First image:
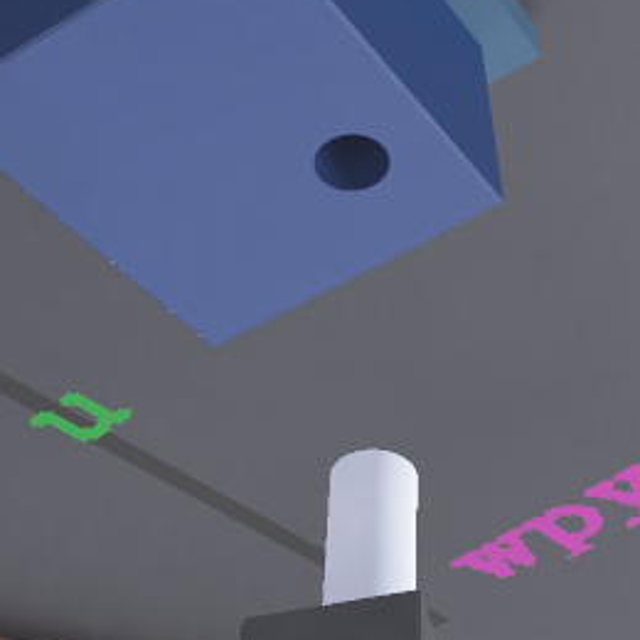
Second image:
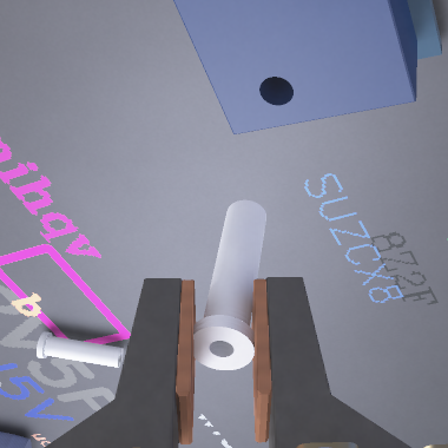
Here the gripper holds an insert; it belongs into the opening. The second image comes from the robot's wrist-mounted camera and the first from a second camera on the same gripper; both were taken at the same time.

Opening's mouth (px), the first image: [351, 163]
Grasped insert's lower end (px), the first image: [373, 477]
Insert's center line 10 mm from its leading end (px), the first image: [369, 587]
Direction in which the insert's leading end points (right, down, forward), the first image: [-0.02, -0.76, 0.65]
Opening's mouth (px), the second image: [276, 91]
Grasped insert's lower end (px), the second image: [246, 215]
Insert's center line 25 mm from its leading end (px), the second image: [224, 335]
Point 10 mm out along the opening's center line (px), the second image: [268, 121]
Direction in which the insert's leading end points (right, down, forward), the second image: [0.08, -0.59, 0.80]
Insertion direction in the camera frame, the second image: [0.14, -0.64, 0.76]
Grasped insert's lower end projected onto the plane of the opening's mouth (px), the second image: [278, 92]
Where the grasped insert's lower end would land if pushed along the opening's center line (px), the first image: [354, 158]
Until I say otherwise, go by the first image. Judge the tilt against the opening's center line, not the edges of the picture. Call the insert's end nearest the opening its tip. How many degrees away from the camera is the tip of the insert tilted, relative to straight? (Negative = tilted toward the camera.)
2°
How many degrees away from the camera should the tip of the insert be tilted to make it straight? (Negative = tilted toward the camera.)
-2°
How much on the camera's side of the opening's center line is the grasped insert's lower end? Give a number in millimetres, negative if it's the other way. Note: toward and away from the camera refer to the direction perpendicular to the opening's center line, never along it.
0.5
